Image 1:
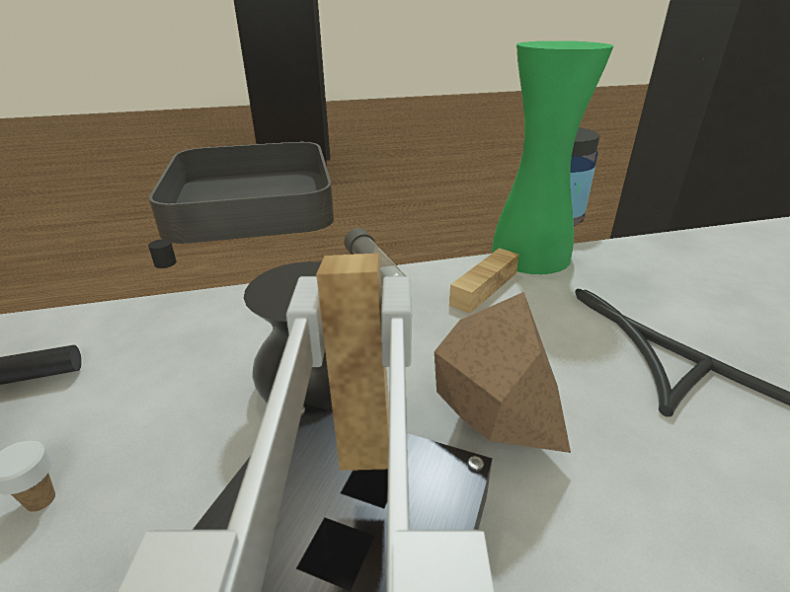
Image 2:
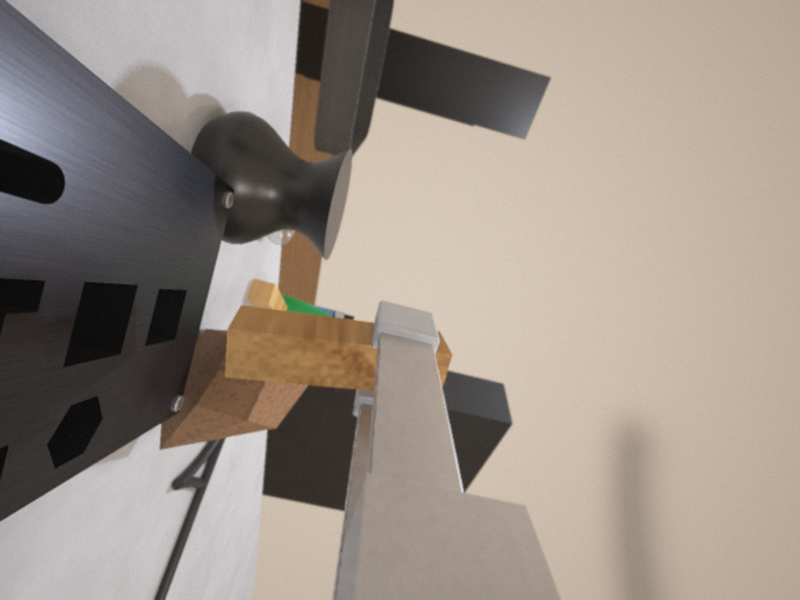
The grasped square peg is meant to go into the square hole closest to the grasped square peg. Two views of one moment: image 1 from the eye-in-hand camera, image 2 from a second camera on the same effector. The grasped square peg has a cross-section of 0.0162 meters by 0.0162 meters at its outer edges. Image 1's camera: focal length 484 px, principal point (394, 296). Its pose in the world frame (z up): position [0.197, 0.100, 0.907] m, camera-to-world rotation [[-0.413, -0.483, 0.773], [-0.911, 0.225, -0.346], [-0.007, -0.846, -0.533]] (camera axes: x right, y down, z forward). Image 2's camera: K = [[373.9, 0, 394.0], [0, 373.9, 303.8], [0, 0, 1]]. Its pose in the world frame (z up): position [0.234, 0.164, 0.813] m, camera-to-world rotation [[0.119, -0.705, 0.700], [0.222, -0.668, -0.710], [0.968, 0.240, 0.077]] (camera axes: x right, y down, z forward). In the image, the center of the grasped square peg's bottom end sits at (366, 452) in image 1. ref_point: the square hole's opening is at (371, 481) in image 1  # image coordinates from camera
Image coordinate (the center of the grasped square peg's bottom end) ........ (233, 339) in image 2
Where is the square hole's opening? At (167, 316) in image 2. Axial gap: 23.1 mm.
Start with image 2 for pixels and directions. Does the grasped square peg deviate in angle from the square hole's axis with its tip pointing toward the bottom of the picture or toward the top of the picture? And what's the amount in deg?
7 degrees down
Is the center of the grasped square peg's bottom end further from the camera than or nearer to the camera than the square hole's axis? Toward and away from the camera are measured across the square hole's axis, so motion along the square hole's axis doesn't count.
nearer
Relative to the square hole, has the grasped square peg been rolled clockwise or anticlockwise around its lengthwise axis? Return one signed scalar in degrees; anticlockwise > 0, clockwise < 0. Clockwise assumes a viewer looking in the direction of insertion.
21
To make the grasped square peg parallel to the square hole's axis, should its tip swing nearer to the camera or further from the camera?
further
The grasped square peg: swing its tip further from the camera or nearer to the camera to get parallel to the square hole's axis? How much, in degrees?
7 degrees further
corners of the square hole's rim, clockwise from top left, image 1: (360, 456), (401, 470), (384, 509), (339, 493)
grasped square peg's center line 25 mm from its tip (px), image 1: (360, 389)
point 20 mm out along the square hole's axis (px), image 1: (369, 444)
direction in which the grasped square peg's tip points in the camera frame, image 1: [0.05, 0.92, 0.39]
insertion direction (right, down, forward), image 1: [0.01, 0.85, 0.53]
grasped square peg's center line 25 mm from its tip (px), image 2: (316, 349)
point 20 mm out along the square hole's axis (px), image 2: (230, 330)
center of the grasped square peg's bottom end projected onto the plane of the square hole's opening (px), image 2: (156, 321)
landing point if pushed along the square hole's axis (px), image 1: (369, 495)
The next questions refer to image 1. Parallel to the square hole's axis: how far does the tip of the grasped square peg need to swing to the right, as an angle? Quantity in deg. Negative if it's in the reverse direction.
-2
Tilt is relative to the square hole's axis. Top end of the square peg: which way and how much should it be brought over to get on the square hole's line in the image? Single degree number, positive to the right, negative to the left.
2°
